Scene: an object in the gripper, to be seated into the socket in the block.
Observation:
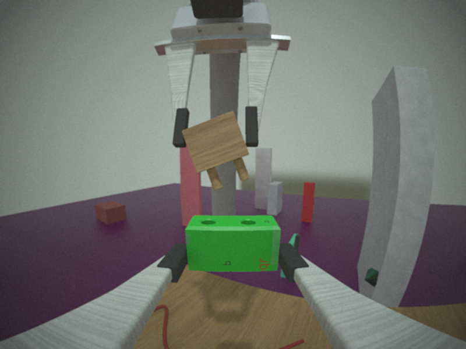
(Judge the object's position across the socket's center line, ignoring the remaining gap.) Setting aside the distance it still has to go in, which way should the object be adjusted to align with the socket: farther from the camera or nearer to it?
Nearer
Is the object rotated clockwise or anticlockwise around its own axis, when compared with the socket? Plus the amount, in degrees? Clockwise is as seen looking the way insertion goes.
Clockwise, 3°
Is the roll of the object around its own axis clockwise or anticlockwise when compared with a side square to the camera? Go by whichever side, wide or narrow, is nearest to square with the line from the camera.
Clockwise
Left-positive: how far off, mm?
-1.9 mm
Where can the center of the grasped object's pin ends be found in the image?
(231, 184)
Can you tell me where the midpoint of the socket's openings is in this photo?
(228, 221)
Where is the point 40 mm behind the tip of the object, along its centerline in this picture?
(210, 128)
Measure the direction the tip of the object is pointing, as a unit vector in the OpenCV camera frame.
[0.34, 0.93, 0.11]
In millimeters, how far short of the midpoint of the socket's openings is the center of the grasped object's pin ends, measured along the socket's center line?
10.9 mm
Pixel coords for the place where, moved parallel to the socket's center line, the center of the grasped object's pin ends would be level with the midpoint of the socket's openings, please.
(231, 200)
